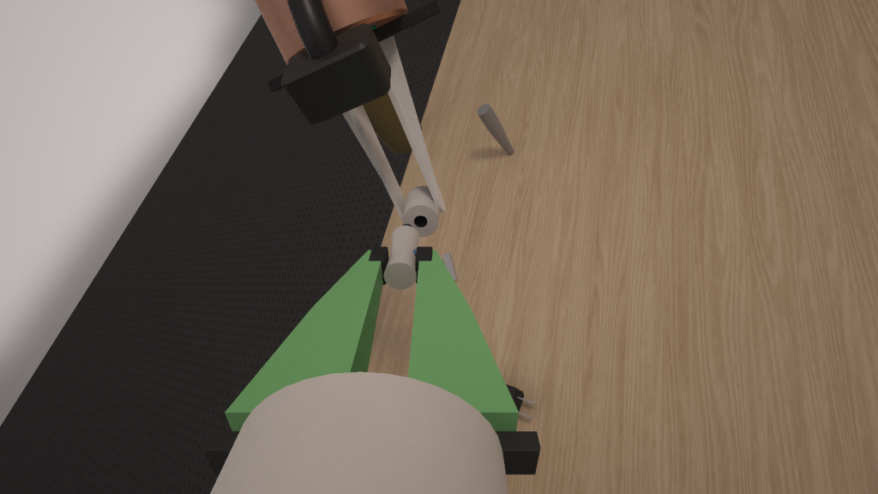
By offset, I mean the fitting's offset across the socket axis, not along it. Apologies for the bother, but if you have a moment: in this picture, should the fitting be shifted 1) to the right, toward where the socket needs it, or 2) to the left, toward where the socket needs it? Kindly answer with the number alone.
1
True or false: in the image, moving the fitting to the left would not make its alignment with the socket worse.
False
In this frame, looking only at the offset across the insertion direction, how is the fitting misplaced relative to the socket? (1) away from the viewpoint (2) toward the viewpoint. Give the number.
1
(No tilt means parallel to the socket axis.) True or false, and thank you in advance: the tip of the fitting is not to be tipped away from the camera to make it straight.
True
